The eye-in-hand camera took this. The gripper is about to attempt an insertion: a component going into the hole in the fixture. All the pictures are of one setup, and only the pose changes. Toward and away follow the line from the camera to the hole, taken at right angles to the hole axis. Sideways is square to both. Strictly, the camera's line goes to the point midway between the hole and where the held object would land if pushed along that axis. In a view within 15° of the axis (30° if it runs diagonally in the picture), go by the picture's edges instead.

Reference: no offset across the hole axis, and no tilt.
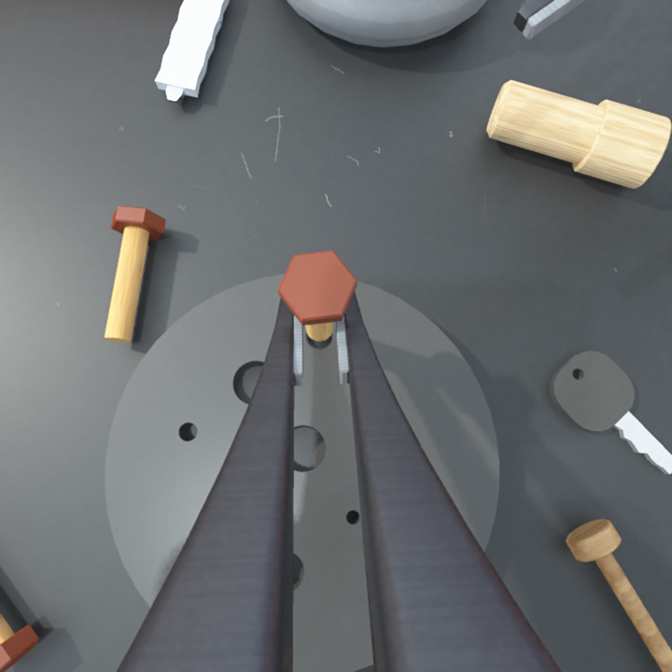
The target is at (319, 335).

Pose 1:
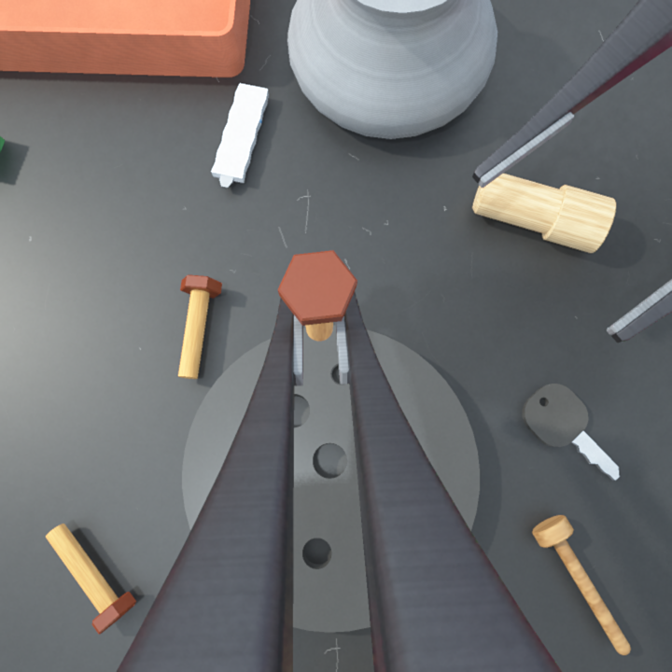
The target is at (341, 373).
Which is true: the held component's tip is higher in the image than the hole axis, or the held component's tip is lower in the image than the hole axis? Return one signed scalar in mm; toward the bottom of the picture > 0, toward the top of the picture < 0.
-3.9
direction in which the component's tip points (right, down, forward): [-0.01, 0.22, 0.98]

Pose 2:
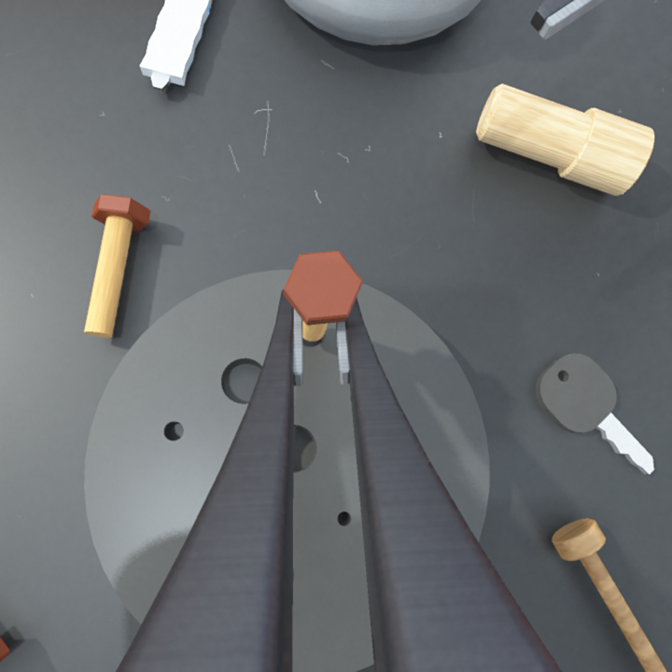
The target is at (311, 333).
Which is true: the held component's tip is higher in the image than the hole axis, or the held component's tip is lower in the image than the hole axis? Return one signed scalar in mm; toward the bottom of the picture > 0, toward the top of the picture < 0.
0.0
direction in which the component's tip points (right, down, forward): [-0.10, 0.22, 0.97]

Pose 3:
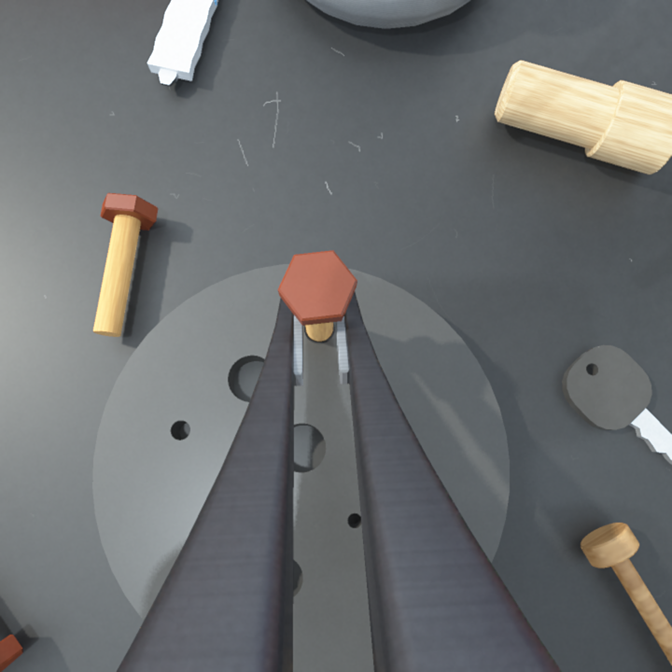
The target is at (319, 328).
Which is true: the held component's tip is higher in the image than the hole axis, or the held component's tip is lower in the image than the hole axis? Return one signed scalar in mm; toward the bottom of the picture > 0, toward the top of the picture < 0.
0.0
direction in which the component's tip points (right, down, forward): [-0.01, 0.22, 0.98]

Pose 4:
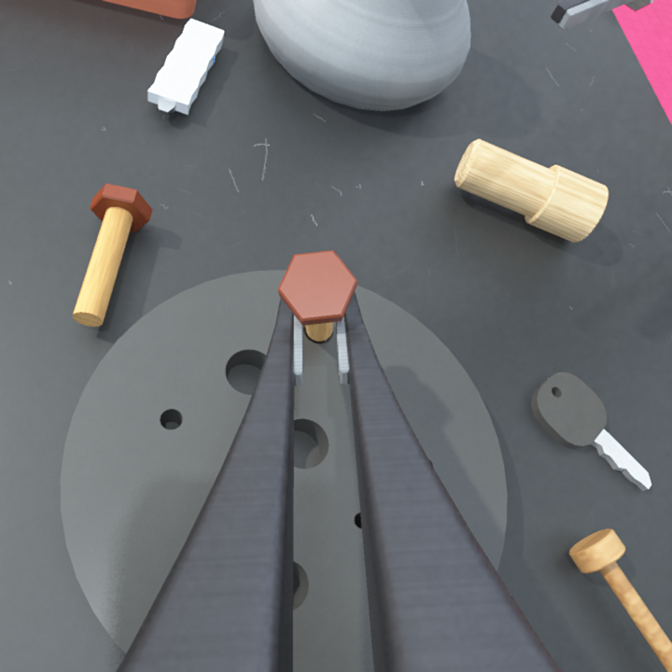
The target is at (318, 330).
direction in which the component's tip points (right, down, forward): [-0.01, 0.22, 0.98]

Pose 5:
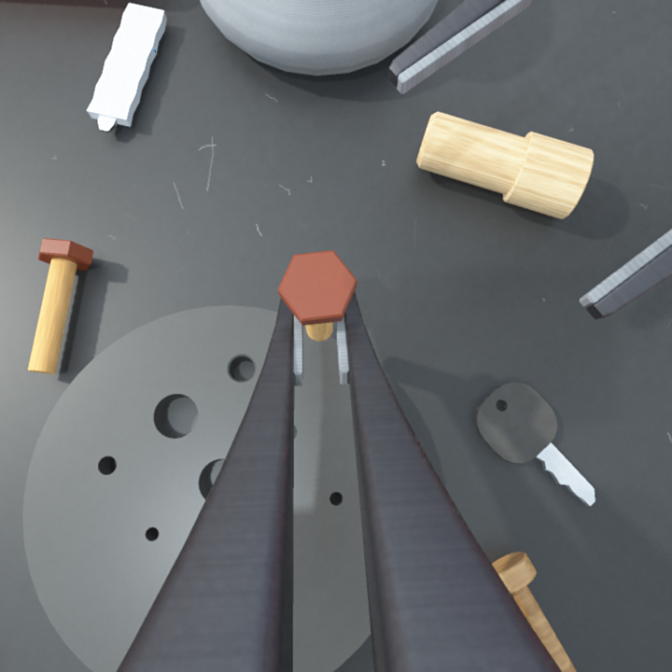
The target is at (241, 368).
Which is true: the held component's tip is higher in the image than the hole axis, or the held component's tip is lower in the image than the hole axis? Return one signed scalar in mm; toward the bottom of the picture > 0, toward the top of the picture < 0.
-10.3
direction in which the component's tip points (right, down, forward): [-0.01, 0.22, 0.98]

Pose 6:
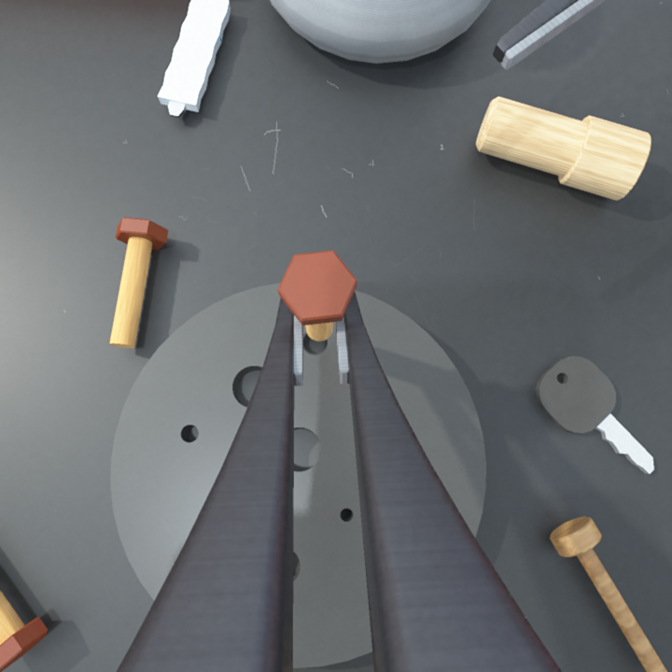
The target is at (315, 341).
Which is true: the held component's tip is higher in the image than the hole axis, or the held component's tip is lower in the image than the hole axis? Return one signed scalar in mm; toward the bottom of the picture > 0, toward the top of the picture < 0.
-0.1
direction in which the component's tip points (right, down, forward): [-0.01, 0.22, 0.98]

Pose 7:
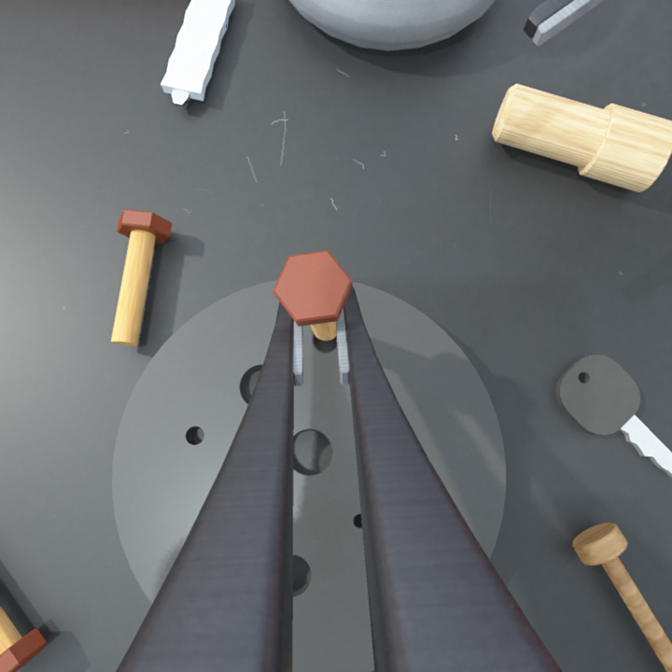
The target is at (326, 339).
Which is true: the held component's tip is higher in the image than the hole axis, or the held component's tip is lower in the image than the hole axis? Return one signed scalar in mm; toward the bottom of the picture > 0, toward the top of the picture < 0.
-1.3
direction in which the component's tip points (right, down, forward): [0.06, 0.21, 0.98]
